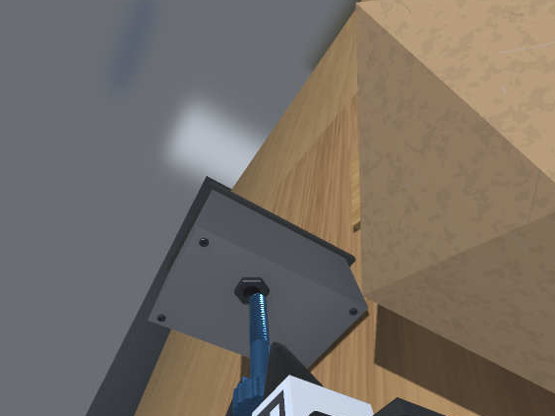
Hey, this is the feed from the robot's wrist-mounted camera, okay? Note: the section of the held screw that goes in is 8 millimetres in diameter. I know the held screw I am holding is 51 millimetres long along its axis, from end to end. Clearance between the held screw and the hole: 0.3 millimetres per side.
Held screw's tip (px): [257, 299]
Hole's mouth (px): [251, 293]
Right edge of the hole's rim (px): [260, 293]
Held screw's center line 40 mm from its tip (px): [261, 380]
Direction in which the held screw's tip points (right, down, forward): [-0.05, -0.50, 0.87]
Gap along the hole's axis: 2.1 mm
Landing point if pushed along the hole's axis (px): [257, 296]
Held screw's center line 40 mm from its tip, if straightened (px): [257, 379]
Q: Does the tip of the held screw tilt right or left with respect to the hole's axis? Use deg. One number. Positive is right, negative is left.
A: -2
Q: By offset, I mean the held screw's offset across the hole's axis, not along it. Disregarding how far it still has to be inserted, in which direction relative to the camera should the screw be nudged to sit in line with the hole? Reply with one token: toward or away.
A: toward
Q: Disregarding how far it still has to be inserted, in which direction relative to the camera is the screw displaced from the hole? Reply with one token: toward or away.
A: away
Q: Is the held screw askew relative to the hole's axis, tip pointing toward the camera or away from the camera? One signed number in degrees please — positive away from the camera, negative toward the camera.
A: -1
